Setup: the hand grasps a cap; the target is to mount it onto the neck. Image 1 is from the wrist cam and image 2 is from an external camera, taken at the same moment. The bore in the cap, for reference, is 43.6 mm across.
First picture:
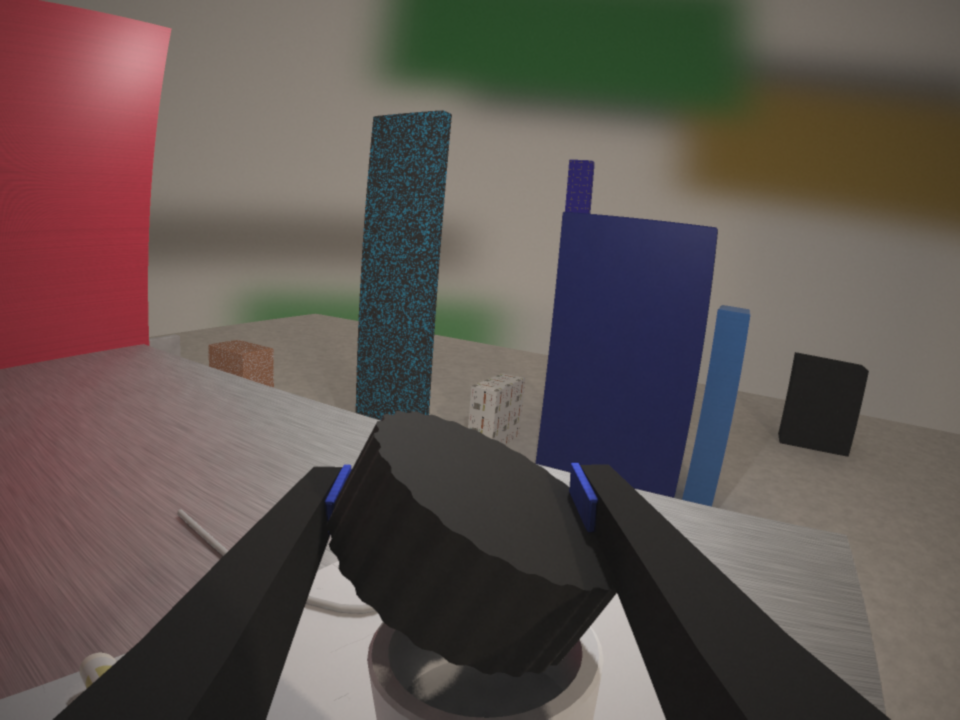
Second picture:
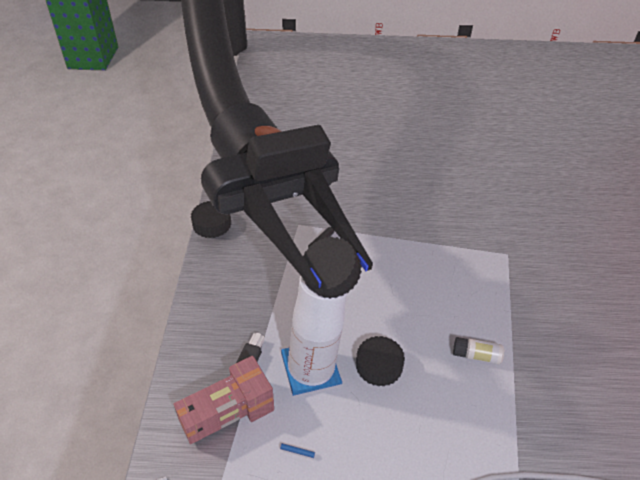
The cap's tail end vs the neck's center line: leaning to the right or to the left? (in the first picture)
Right

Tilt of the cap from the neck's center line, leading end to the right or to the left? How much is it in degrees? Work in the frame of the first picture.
Left, 29°
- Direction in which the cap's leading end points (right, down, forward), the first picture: [-0.49, 0.86, 0.16]
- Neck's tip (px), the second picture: [324, 280]
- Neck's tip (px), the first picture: [485, 647]
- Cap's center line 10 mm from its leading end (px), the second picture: [330, 267]
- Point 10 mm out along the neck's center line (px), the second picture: [325, 272]
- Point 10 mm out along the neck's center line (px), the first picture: [485, 604]

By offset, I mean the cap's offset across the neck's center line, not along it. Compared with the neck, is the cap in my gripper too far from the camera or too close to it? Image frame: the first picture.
It's too far from the camera.

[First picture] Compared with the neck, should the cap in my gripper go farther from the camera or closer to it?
It should go closer to the camera.
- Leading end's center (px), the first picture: [455, 571]
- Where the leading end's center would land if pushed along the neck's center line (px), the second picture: [332, 282]
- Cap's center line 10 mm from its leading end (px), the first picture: [484, 528]
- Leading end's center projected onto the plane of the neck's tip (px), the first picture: [457, 628]
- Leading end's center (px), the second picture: [334, 272]

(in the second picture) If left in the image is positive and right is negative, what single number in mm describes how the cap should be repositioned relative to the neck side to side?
+7 mm

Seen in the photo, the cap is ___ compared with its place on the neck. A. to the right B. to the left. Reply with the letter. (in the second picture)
A
